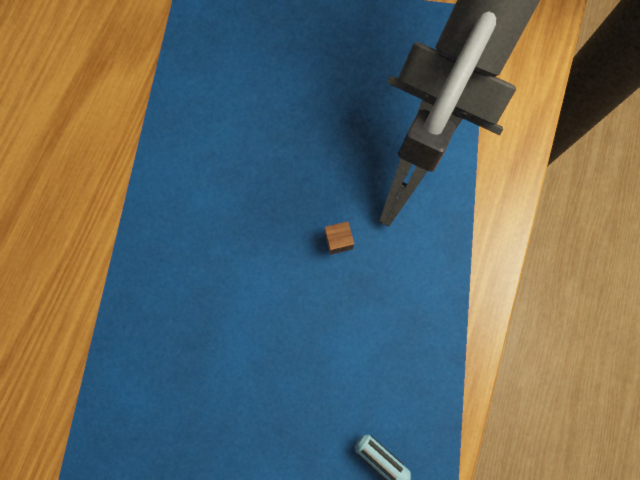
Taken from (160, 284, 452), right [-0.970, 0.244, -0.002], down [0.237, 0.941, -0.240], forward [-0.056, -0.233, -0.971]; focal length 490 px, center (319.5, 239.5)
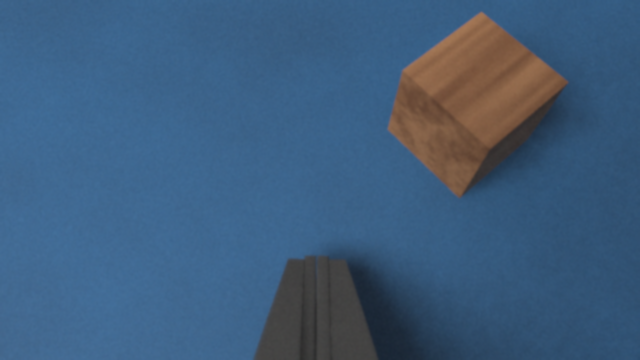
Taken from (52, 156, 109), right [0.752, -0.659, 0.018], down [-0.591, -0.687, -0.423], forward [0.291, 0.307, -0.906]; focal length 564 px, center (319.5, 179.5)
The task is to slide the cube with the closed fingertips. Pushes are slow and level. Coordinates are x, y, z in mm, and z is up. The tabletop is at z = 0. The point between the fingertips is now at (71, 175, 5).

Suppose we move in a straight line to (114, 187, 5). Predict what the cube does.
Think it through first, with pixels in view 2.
The push goes from (316, 281) to (432, 113).
In view 2, it goes mostly up.
The center of mass is at (470, 107). Projected to the push's height, it's at (462, 122).
The push's line passes left of the center of mass.
Pushing up, left of the center of mass, turns it clockwise.
Answer: It slides, and turns clockwise by about 25° (seen from above).
